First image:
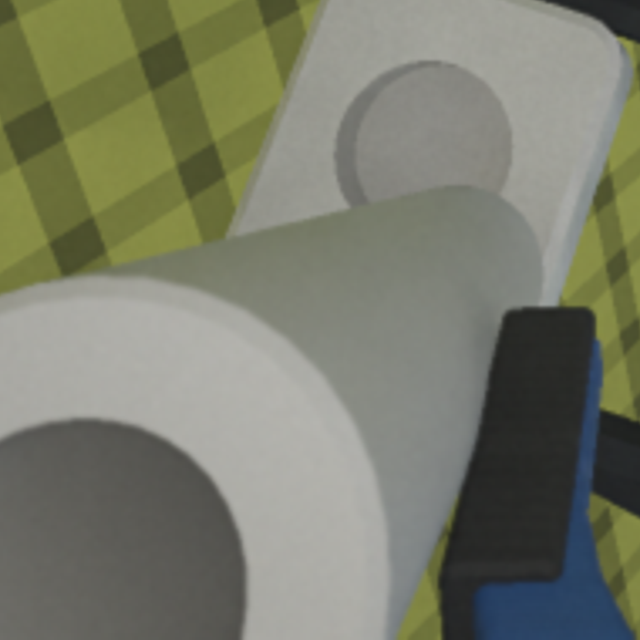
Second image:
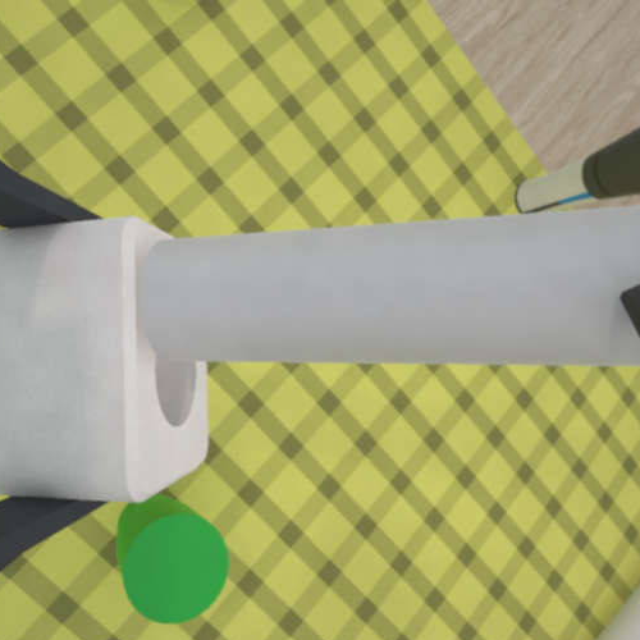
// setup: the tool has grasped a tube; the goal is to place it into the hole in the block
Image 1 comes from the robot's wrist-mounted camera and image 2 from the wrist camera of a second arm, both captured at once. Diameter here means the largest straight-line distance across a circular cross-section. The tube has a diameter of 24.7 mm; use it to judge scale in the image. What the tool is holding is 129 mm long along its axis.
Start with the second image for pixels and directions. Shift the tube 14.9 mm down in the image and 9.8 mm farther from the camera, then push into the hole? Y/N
No. Tilt the tube's tail end 4° farther from the camera, pivoting on its tip. Then make that move, and slide it straight in.
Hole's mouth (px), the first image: (423, 150)
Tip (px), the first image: (452, 278)
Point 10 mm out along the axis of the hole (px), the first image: (407, 151)
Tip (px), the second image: (169, 300)
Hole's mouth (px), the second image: (177, 370)
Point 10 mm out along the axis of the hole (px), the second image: (220, 369)
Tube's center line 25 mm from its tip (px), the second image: (289, 297)
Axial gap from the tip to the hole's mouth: 2.5 mm
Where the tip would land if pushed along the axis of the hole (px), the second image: (157, 301)
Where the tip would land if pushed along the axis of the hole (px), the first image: (455, 276)
